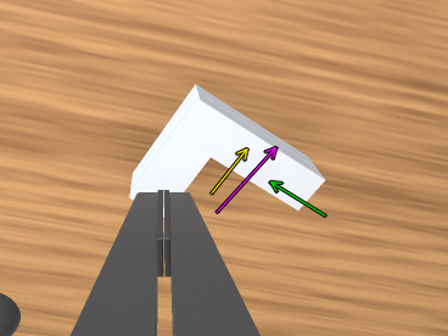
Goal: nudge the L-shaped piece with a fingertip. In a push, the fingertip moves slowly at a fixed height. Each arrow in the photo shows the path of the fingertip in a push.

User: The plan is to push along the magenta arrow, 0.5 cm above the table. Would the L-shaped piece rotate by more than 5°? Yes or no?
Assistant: Yes
